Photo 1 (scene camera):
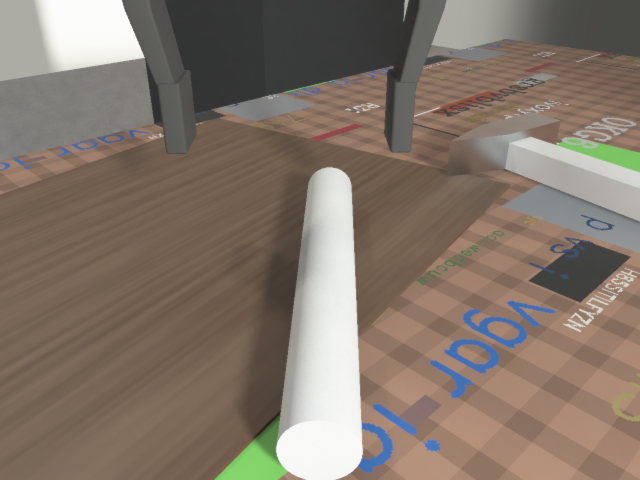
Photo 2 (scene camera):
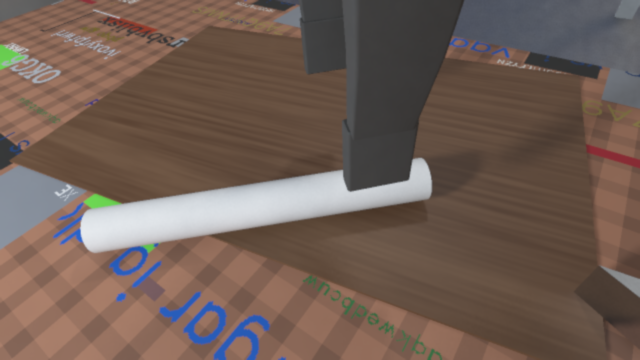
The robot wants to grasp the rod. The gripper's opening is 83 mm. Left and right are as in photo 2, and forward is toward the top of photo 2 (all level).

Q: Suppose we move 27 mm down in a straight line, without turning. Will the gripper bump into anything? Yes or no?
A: No
